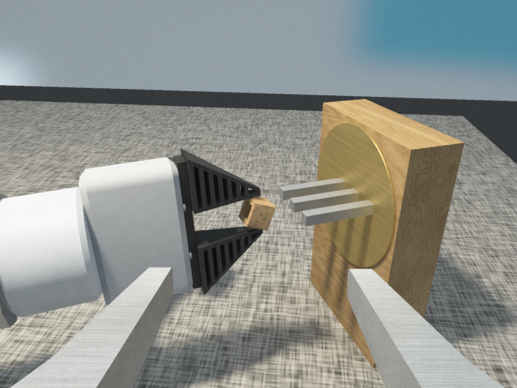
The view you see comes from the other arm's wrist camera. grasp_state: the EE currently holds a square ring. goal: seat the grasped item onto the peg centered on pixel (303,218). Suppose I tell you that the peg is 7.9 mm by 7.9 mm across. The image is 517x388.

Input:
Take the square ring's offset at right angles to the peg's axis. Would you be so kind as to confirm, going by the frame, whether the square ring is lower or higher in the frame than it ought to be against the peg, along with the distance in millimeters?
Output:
Higher, 7.5 mm

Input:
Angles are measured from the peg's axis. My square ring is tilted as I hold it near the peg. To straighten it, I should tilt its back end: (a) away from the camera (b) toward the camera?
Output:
a

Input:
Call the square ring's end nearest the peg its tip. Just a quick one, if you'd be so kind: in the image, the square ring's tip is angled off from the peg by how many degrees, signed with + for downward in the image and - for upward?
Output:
+18°

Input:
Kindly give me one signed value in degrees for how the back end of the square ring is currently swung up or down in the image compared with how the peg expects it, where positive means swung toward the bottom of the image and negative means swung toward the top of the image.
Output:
-18°

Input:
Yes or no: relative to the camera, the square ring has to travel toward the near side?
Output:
Yes
